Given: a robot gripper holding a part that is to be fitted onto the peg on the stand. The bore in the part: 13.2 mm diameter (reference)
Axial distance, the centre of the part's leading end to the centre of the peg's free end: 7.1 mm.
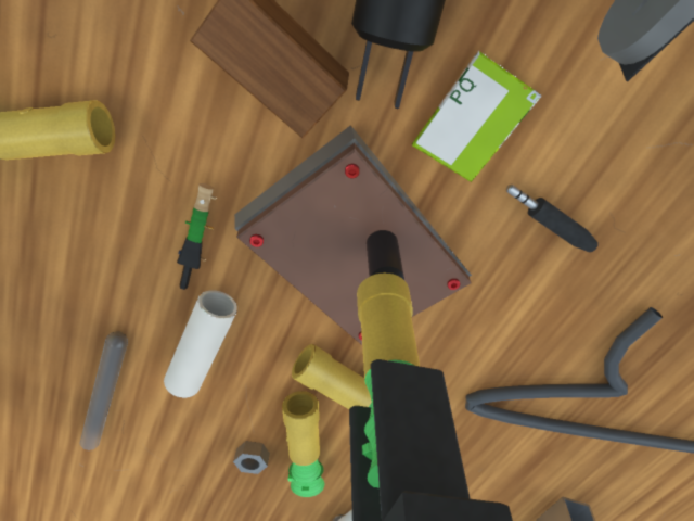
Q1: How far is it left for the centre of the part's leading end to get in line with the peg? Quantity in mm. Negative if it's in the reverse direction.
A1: -2
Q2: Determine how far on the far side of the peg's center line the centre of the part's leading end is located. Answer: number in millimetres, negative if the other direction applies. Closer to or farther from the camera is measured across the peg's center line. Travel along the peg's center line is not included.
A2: -1
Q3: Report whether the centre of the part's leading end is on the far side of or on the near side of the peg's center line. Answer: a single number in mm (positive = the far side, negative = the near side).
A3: -1
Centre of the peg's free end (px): (387, 280)
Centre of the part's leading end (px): (383, 292)
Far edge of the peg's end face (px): (388, 293)
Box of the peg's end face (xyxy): [369, 266, 404, 293]
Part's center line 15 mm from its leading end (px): (386, 324)
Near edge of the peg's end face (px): (385, 266)
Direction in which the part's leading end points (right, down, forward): [-0.03, -0.61, 0.79]
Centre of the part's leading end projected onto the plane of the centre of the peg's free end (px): (381, 279)
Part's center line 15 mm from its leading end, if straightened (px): (386, 324)
